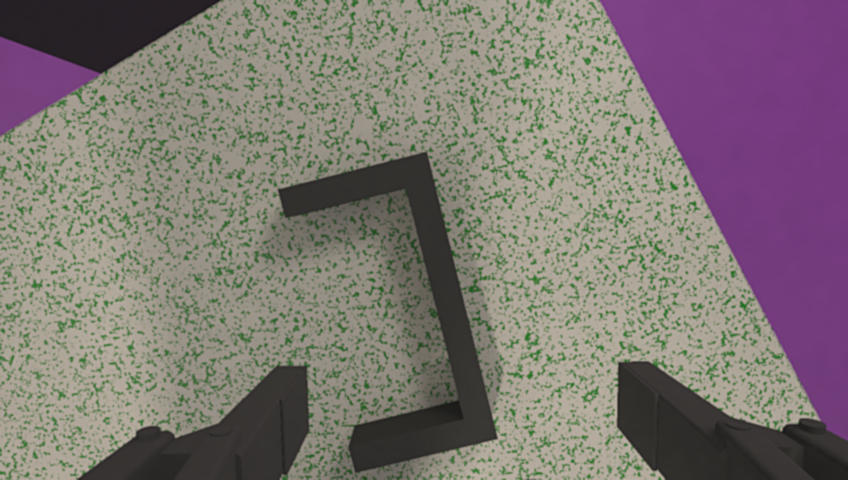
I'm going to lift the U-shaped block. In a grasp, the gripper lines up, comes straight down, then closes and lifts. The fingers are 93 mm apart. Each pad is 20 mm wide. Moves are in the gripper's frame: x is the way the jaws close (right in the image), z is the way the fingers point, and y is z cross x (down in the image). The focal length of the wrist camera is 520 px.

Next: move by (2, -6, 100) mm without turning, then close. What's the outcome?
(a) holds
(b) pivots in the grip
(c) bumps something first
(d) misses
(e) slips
a
